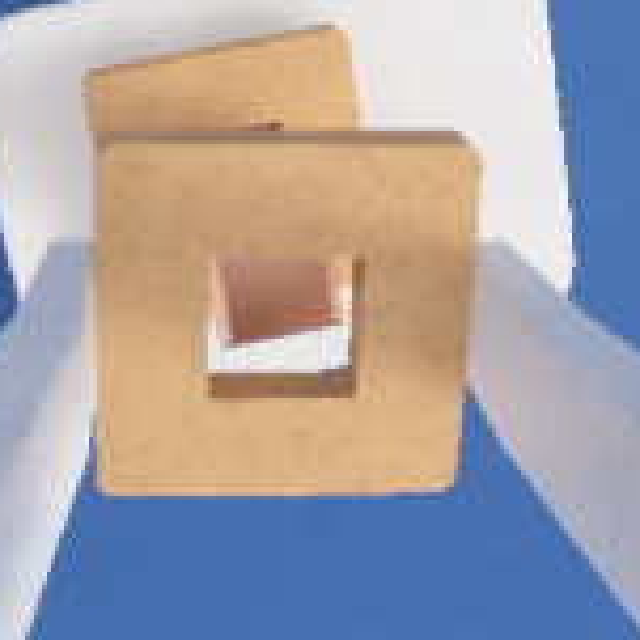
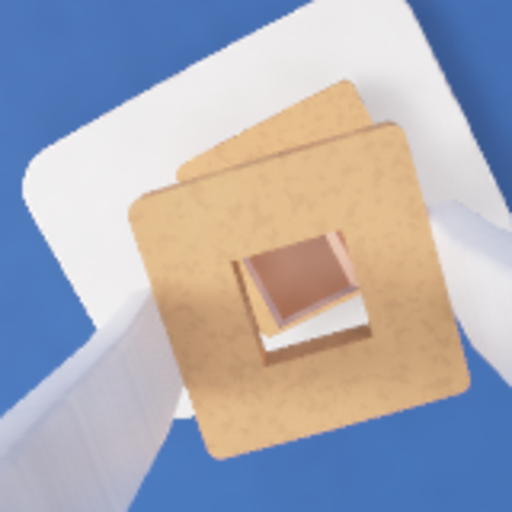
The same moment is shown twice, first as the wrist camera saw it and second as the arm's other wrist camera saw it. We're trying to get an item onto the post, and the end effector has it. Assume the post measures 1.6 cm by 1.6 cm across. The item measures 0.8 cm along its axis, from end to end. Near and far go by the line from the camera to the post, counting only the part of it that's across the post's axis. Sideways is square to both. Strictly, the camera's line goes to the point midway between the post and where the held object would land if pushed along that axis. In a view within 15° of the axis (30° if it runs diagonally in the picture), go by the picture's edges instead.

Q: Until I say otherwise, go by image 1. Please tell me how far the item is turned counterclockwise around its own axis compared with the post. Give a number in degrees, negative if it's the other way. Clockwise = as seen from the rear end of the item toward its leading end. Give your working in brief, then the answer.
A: Across its leading end, its midline runs from [97, 305] to [454, 302]
Matched to the post, that would run from [100, 337] to [454, 270]
So it's rolled about 11° clockwise
Final answer: -11

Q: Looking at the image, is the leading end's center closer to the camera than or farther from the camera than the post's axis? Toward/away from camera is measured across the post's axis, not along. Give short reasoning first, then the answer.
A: Image 1: leading end at [278, 304], post at [274, 283]
Image 2: leading end at [302, 286], post at [298, 268]
Let g be the gap along the axis, d the offset away from image 1's camera, and s the offset to the right in image 1
s ≈ -0.5 mm
In image 1 it looks 2.5 mm out along the axis: 0.36 g + 0.93 d = 2.5
In image 2 it looks 2.6 mm out along the axis: 0.25 g - 0.69 d + 0.68 s = 2.6
Solving: g = 9.3 mm, d = -0.9 mm
Final answer: closer
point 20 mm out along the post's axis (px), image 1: [297, 345]
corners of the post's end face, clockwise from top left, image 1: [214, 244], [318, 224], [333, 320], [232, 341]
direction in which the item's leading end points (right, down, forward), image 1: [0.00, -0.26, 0.97]
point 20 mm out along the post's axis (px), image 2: [294, 303]
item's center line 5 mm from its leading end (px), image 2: [302, 295]
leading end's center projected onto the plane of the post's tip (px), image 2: [304, 271]
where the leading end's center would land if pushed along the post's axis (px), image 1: [269, 278]
